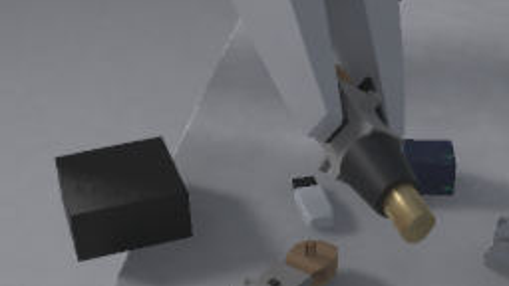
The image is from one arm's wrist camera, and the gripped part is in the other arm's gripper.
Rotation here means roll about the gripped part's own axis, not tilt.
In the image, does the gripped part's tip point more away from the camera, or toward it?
toward
